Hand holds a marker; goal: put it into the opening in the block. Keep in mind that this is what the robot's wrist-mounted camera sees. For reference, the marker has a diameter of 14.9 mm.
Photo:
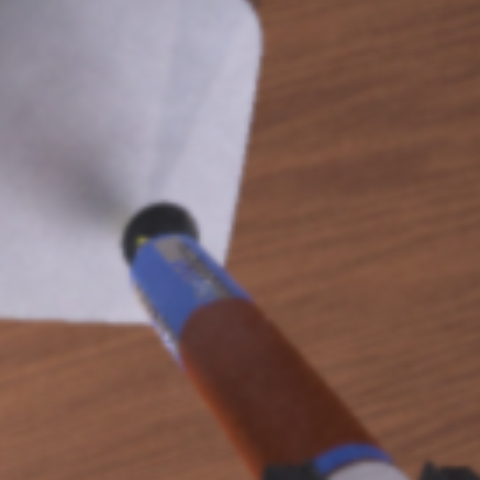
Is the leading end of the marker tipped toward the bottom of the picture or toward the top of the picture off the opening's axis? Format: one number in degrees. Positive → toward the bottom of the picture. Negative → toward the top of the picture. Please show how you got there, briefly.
Leading end at [142, 241]
50 mm back along its center line: [231, 351]
If it were straight, that would be at [245, 366]
The difference has a component of 14.9 px toward the top of the picture
At about 6.29 px/mm, that's 14.9 / 6.29 = 2.4 mm
Its rear end leans asin(2.4 / 50) = 3° that way, so its leading end points toward the bottom of the picture
So: 3
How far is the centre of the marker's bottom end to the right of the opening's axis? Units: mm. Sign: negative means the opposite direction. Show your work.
Leading end at [142, 241], opening at [161, 241]
Gap along the axis ≈ 2.3 mm
Pushed straight in, it lands at [138, 236]
Its miss has a component of 22.7 px to the left
Scale that way ≈ 4.93 px/mm
Offset = 22.7 / 4.93 = 4.6 mm
So: -4.6
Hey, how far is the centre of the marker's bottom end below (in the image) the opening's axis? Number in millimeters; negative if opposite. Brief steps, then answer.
Leading end at [142, 241], opening at [161, 241]
Gap along the axis ≈ 2.3 mm
Pushed straight in, it lands at [138, 236]
Its miss has a component of 3.4 px toward the top of the picture
Scale that way ≈ 5.02 px/mm
Offset = 3.4 / 5.02 = 0.7 mm
So: -0.7
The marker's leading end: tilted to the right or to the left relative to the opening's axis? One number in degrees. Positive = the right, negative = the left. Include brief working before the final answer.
Leading end at [142, 241]
50 mm back along its center line: [231, 351]
If it were straight, that would be at [245, 366]
The difference has a component of 17.0 px to the left
At about 6.07 px/mm, that's 17.0 / 6.07 = 2.8 mm
Its rear end leans asin(2.8 / 50) = 3° that way, so its leading end points to the right
So: 3
